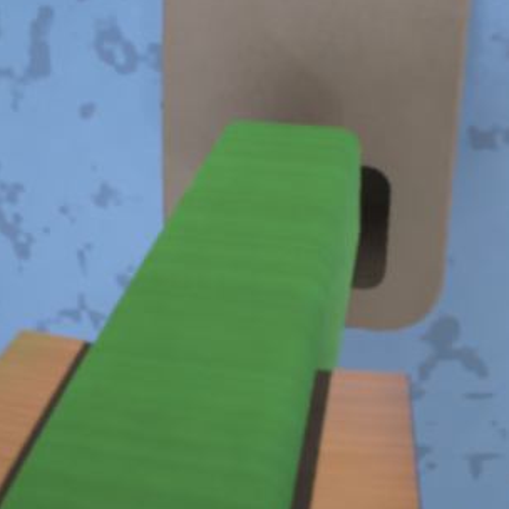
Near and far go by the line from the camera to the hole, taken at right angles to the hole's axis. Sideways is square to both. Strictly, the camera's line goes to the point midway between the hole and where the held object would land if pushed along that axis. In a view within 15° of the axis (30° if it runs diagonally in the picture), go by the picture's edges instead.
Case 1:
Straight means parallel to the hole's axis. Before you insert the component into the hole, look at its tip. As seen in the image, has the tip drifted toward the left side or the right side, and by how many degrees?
The left side, 4 degrees

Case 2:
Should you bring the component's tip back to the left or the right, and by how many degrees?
The right, 4°

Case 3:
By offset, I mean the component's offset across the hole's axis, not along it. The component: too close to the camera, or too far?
Too close

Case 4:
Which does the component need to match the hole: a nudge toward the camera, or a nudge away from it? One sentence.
It needs a nudge away from the camera.

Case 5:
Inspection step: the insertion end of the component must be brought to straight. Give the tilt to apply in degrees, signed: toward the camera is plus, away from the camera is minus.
-2°

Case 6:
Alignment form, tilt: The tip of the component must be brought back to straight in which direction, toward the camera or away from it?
The tip must be brought back 2° away from the camera.

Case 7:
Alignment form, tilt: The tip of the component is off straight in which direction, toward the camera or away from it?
The tip is off straight by 2° toward the camera.

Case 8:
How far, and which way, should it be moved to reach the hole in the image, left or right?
6.2 mm right

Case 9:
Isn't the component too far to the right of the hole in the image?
No

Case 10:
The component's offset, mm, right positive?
-6.2 mm

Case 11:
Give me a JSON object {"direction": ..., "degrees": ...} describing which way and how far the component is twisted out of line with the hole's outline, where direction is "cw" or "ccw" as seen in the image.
{"direction": "ccw", "degrees": 2}
